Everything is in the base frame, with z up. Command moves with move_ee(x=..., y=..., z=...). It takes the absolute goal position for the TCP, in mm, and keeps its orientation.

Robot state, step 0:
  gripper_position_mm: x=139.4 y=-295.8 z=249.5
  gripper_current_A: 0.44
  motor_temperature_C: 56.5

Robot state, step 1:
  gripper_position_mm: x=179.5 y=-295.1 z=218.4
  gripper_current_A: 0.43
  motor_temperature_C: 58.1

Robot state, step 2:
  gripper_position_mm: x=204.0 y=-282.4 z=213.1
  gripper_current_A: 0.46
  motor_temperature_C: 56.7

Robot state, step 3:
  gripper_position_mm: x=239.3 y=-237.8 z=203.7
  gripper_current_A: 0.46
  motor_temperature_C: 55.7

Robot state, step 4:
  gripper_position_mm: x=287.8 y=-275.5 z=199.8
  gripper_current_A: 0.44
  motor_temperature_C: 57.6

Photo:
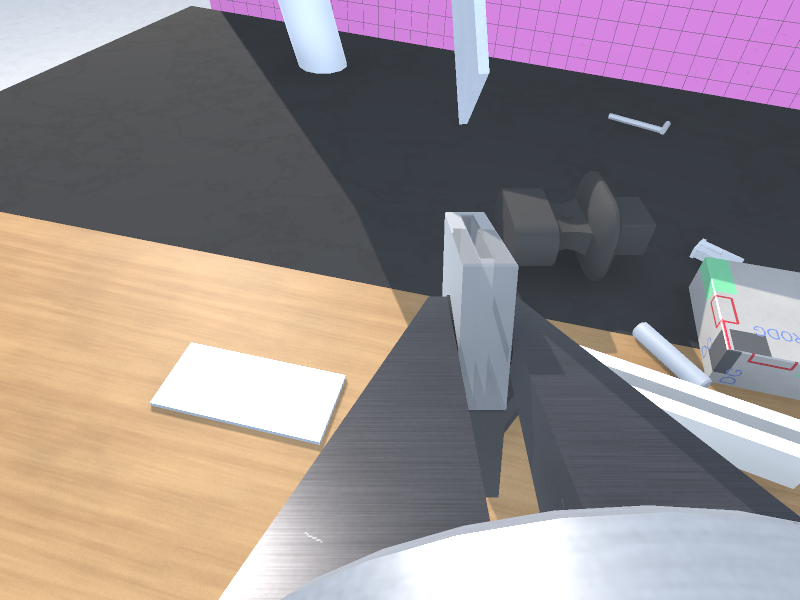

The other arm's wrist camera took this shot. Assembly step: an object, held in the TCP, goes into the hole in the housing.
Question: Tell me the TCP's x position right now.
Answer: 287.8
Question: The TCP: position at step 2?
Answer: x=204.0 y=-282.4 z=213.1
